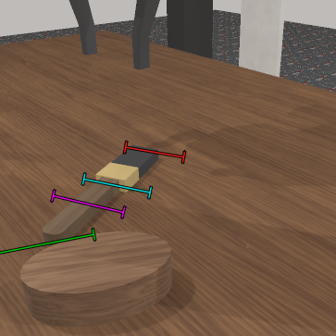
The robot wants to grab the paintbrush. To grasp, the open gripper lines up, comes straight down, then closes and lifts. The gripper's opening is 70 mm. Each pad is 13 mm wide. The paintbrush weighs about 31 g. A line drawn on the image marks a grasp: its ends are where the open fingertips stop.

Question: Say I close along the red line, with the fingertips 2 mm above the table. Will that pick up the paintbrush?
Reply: No.
